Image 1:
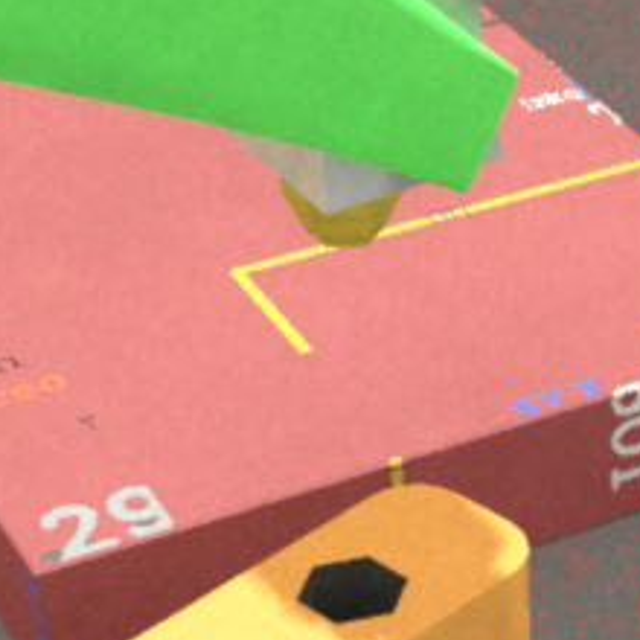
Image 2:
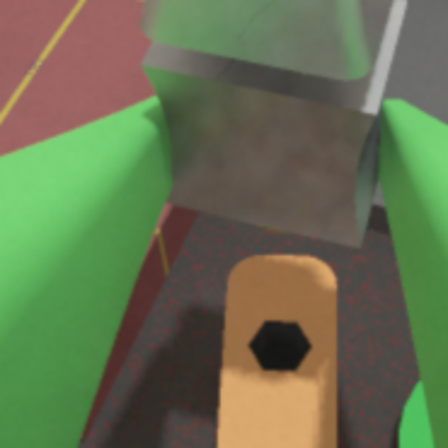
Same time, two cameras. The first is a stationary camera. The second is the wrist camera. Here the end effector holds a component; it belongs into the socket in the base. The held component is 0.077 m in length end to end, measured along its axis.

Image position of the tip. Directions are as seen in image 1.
(345,230)
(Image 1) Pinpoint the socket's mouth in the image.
(352,589)
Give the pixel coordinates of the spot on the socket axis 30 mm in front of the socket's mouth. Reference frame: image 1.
(338,385)
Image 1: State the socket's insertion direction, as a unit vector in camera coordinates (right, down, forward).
[-0.03, 0.77, 0.63]
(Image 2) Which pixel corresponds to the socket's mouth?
(280,345)
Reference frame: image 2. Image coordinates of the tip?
(279,214)
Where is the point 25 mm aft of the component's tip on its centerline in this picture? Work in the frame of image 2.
(278,128)
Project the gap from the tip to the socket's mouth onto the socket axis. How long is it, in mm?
49.3 mm
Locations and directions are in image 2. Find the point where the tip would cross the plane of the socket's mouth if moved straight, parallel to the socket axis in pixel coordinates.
(280,334)
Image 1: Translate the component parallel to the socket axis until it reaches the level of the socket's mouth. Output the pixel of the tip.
(368,579)
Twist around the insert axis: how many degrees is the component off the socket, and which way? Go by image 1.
14°, clockwise
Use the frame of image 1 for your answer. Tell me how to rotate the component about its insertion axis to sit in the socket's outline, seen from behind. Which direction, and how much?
Counterclockwise, 14 degrees
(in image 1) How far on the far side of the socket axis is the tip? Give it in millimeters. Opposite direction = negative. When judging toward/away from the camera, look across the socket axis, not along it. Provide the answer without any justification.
1.9
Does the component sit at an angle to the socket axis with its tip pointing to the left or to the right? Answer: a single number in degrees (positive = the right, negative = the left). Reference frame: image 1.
0
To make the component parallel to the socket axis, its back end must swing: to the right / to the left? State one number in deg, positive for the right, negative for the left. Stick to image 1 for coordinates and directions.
0
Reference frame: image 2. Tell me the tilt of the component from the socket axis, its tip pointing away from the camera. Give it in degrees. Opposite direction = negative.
0
